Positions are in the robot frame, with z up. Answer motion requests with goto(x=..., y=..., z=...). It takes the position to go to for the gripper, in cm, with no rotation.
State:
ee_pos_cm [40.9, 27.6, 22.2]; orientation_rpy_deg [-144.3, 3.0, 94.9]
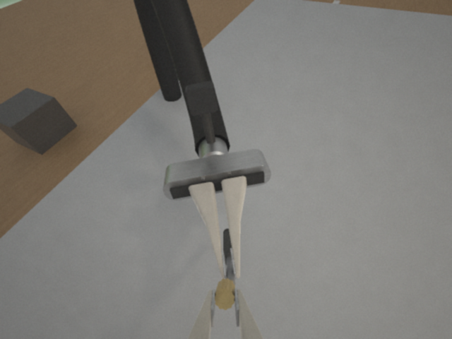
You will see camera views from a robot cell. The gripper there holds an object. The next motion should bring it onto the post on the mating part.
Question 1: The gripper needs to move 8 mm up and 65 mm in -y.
goto(x=40.9, y=21.1, z=23.0)
